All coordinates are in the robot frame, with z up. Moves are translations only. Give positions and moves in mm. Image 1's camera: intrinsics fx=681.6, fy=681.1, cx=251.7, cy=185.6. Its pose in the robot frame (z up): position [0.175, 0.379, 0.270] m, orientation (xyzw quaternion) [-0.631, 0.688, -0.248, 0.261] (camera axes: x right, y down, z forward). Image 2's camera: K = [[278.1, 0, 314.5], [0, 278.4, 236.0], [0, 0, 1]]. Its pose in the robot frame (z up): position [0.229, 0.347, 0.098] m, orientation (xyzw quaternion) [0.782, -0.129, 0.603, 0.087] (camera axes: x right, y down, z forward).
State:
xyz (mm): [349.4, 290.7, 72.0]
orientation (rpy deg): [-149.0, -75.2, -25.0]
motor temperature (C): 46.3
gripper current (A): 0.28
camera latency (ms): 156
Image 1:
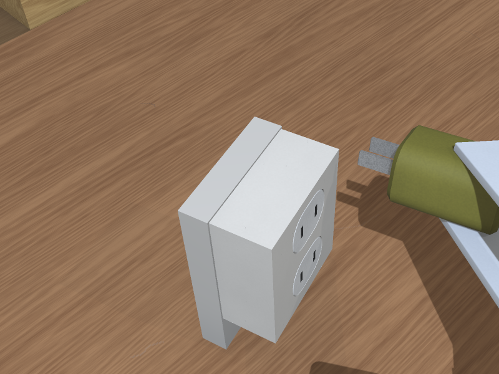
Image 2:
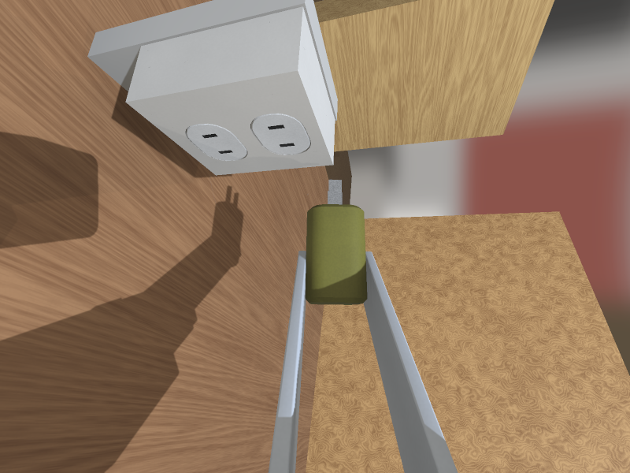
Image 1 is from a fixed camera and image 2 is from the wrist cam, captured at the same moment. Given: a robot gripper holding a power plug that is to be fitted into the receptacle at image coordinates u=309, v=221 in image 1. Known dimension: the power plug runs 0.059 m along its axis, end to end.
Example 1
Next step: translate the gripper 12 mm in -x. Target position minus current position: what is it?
[-12.0, 0.0, 0.0]
